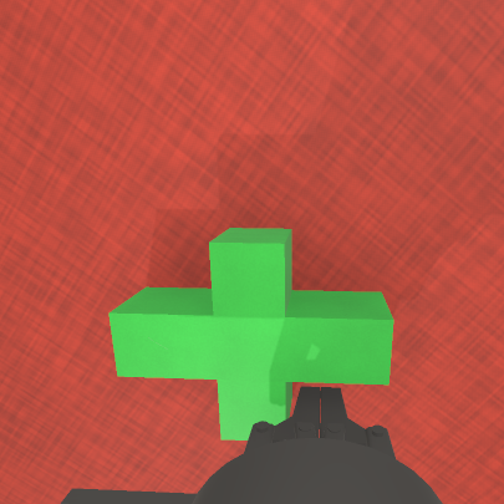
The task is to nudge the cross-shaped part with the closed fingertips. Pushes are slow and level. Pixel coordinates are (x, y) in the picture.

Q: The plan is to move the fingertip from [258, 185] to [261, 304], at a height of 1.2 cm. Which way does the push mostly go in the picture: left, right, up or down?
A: down

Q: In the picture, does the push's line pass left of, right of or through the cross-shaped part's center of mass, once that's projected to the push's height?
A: Through it

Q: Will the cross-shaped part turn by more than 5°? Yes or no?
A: No
